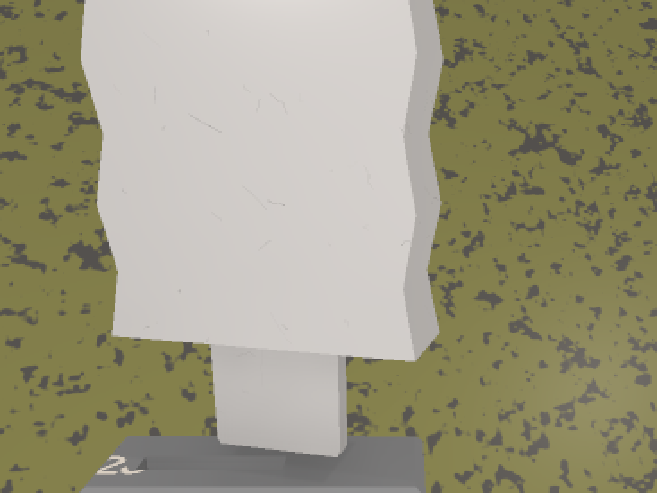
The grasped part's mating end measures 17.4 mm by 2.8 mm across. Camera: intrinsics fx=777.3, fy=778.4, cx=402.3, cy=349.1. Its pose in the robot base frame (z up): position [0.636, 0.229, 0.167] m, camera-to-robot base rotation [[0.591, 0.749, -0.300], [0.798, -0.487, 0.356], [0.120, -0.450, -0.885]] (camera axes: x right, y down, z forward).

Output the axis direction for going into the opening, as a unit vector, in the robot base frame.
[0.63, -0.36, -0.69]
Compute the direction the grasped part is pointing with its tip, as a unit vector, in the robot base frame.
[0.63, -0.36, -0.69]
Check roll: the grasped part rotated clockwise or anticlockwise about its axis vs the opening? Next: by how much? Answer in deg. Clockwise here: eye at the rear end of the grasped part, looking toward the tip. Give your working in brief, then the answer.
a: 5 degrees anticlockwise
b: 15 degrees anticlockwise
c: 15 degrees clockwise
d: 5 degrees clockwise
Across its tip, its midline runs from (225, 439) to (340, 453)
Matched to the opening, that would run from (220, 446) to (344, 446)
So it's rolled about 15° clockwise
Final answer: c
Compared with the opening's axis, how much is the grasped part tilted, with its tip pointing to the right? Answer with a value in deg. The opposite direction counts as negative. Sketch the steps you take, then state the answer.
Tip at (282, 446)
50 mm back along its center line: (262, 41)
If it were straight, that would be at (262, 41)
The difference has a component of 0.2 px to the right
At about 8.9 px/mm, that's 0.2 / 8.9 = 0.0 mm
Its rear end leans asin(0.0 / 50) = 0° that way
Final answer: 0
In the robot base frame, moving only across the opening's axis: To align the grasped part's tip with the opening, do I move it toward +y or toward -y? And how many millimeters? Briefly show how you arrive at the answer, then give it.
Move to the right ≈ -9.1 mm, along [0.47, 0.88, -0.03]
Move away from the viewer ≈ 0.1 mm, along [-0.62, 0.30, -0.72]
y: -9.1 × 0.88 + 0.1 × 0.3 = -8.0 mm
Final answer: 8.0 mm -y
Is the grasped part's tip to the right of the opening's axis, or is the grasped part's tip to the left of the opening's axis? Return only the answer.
right
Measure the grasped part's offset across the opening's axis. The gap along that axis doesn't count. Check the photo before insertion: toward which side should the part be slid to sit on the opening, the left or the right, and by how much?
The left, 9.1 mm
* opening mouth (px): (212, 463)
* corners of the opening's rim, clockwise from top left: (145, 456), (286, 456), (282, 470), (135, 470)
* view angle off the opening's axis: 65 degrees
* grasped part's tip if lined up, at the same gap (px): (211, 452)
